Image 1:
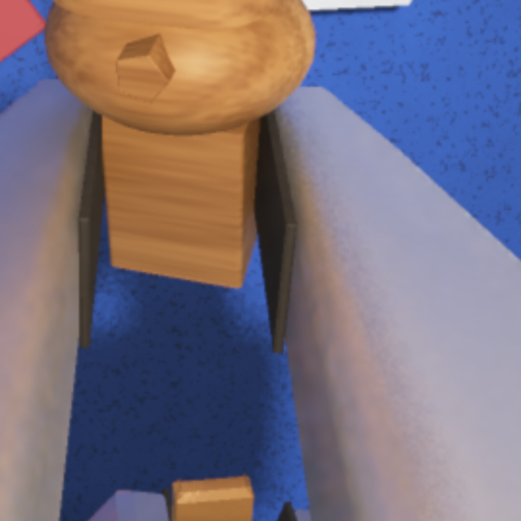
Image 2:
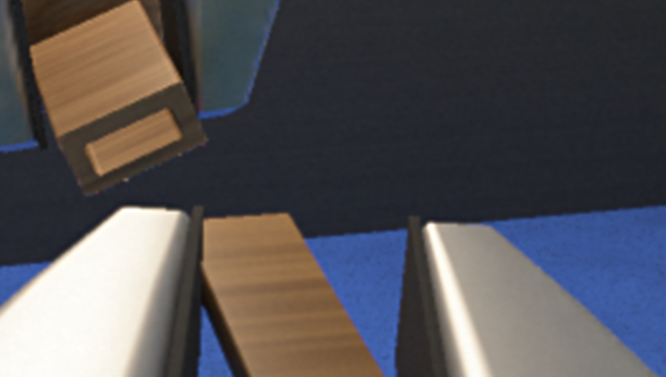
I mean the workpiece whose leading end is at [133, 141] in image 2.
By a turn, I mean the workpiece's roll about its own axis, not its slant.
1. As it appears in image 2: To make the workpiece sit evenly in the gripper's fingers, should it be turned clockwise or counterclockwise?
clockwise
